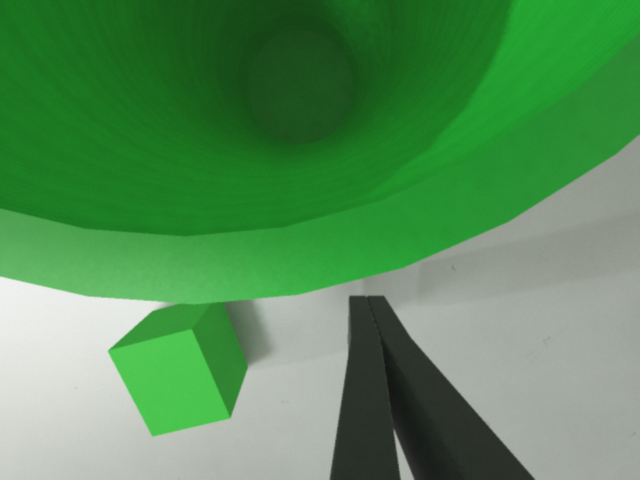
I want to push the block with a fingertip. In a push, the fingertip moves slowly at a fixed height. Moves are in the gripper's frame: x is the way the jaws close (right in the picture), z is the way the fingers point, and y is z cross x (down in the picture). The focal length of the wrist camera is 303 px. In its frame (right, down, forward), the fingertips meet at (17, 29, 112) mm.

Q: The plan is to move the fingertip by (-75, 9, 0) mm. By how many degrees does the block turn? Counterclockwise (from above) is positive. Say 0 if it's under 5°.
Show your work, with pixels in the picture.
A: The push goes from (365, 318) to (166, 339).
In the picture, it goes mostly left.
The center of mass is at (187, 360).
The push's line passes above the center of mass.
Pushing left, above the center of mass, turns it counterclockwise.
Answer: 26

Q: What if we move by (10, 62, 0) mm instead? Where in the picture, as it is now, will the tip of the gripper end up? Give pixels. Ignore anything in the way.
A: (383, 450)

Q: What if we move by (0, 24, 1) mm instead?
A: (363, 372)
